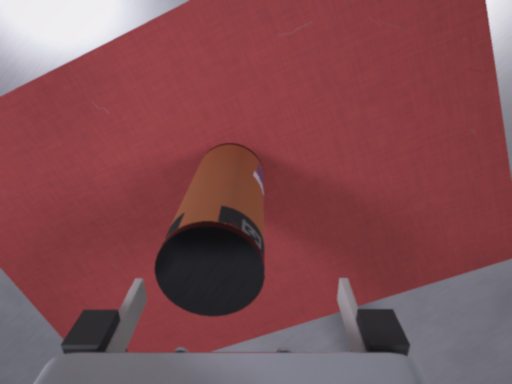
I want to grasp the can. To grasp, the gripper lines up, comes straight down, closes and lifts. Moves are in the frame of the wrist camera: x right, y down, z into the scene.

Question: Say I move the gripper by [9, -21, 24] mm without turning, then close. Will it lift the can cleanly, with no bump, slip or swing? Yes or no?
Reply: No
